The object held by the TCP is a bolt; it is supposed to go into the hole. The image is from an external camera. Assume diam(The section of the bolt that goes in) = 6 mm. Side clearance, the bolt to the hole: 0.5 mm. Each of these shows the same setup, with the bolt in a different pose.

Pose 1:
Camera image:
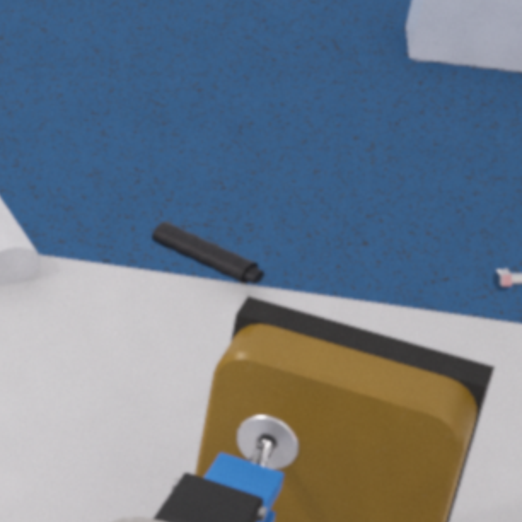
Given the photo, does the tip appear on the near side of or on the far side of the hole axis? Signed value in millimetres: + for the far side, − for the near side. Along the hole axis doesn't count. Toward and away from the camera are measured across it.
0
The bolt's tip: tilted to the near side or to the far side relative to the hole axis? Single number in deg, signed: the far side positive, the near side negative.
0
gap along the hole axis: 2 mm

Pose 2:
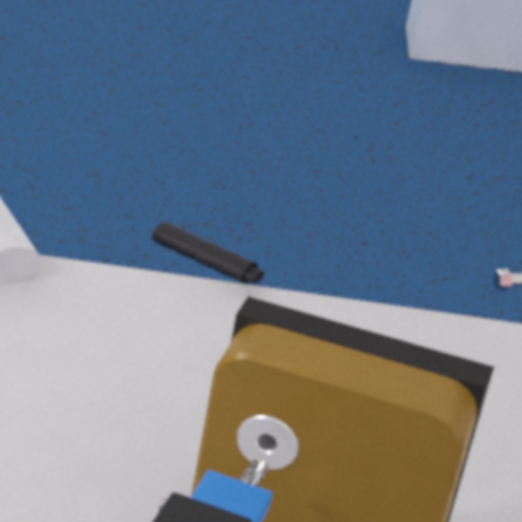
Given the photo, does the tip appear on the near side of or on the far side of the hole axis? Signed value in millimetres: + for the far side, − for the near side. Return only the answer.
-1
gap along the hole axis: 15 mm

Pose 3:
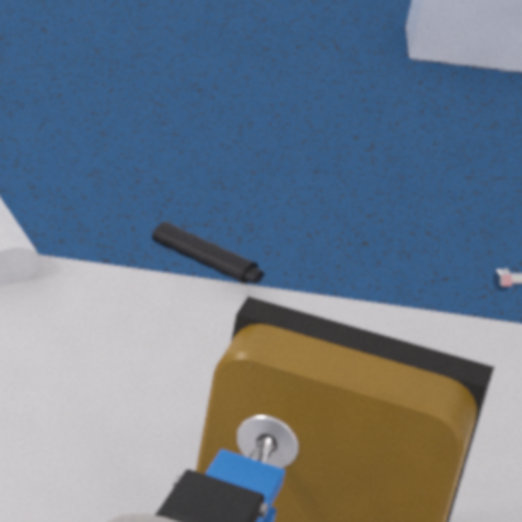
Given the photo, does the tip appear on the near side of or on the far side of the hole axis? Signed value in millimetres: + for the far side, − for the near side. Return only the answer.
0
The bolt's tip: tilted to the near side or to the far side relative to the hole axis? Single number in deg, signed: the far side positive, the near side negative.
0
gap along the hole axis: 0 mm

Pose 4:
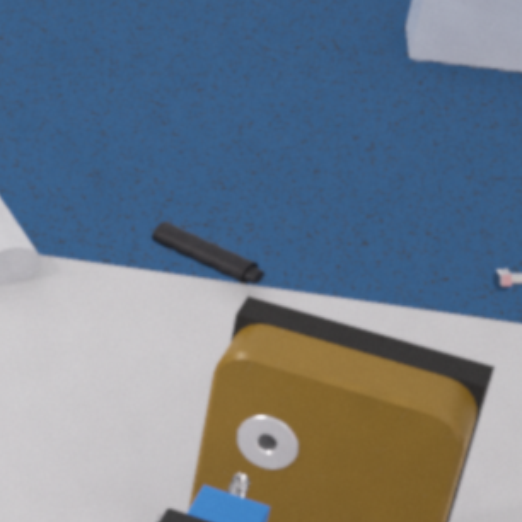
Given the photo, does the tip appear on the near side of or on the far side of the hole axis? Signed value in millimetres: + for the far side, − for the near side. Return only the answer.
0
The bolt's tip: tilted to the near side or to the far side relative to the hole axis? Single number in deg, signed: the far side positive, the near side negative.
5
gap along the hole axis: 26 mm

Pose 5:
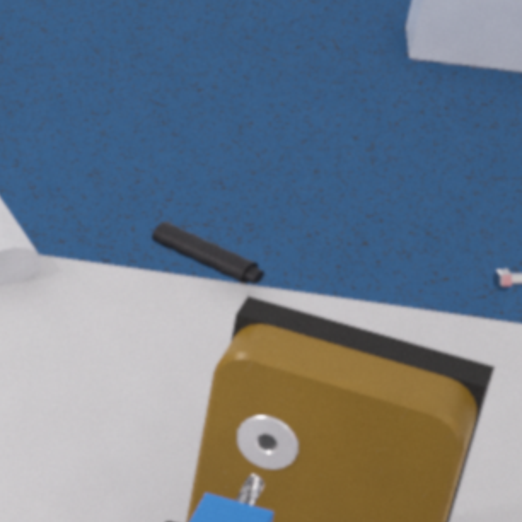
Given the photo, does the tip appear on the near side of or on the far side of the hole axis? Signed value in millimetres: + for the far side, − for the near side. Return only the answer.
-6
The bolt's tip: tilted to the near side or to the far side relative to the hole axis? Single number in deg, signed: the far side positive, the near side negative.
-1
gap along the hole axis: 29 mm

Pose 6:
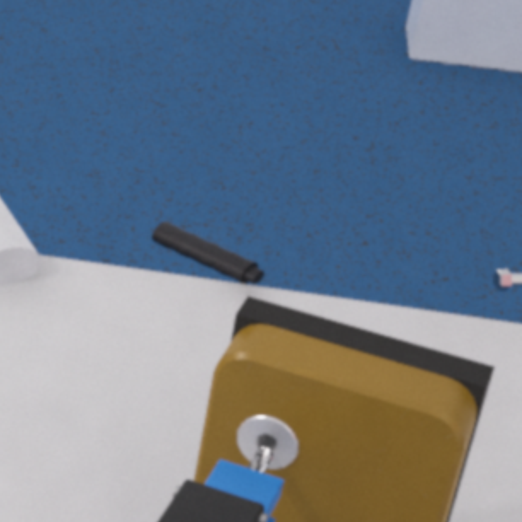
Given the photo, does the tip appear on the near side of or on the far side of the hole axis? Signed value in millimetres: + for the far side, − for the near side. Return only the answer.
4
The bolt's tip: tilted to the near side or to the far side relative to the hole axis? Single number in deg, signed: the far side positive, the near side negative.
0
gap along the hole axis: 1 mm
